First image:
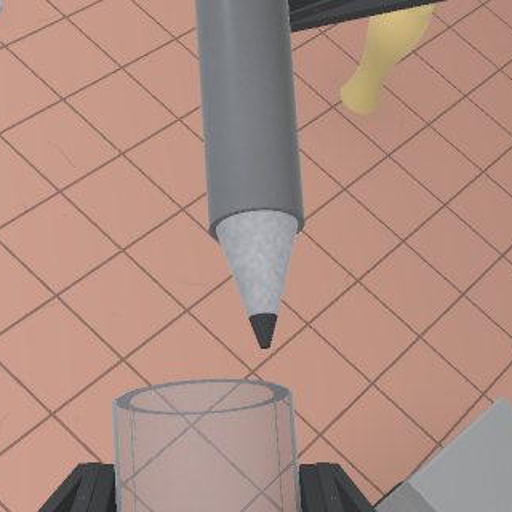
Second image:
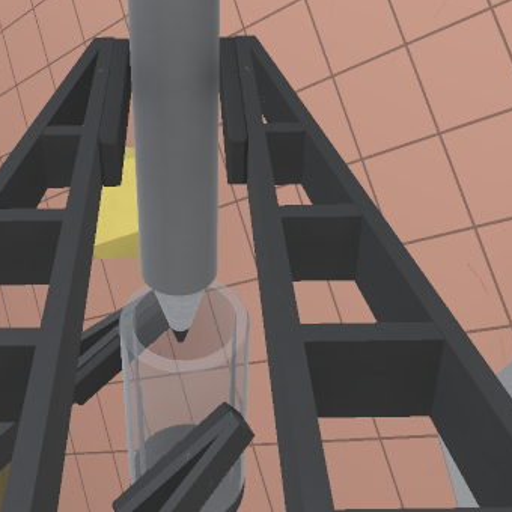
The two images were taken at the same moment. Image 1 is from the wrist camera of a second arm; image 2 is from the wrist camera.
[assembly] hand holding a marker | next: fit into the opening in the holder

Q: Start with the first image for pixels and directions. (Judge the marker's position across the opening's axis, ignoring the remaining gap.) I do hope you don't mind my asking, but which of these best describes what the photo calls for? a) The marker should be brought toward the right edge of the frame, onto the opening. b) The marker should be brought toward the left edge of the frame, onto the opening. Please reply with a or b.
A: b
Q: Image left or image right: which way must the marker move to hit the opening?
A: Image left
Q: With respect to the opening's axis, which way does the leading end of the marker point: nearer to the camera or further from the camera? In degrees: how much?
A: 0°
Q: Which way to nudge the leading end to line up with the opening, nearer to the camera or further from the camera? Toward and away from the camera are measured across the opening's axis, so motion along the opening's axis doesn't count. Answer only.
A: further
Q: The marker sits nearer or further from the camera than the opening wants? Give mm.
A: Nearer, 5.1 mm.
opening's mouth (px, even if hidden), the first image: (202, 398)
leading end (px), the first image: (265, 347)
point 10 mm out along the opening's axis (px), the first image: (198, 329)
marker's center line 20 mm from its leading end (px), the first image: (255, 205)
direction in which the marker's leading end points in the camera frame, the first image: [0.06, 0.99, -0.11]
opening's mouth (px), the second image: (184, 318)
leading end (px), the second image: (180, 339)
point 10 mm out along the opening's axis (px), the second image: (183, 279)
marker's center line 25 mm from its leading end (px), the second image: (178, 230)
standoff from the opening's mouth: 5.4 mm
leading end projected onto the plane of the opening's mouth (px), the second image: (181, 361)
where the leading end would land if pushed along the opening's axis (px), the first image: (267, 386)
